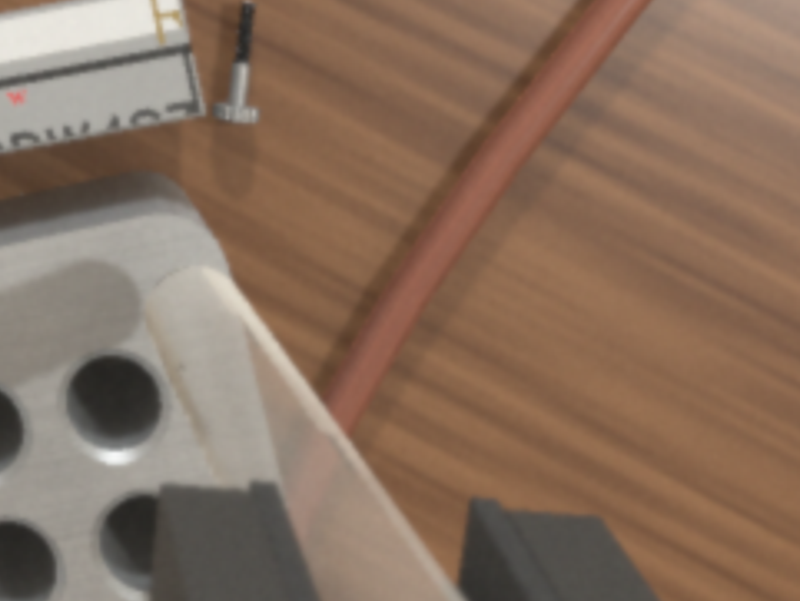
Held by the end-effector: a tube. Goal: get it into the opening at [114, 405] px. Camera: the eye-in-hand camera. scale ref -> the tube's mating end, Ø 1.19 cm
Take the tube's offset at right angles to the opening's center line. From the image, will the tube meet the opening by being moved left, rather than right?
Yes
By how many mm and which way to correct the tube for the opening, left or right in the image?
8.8 mm left
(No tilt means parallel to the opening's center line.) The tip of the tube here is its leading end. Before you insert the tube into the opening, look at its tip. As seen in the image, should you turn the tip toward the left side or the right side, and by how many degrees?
The right side, 4 degrees
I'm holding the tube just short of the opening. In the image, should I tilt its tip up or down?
Down
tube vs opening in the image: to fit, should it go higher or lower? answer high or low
low
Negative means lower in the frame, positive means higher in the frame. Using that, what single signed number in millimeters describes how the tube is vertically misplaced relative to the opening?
+16.0 mm
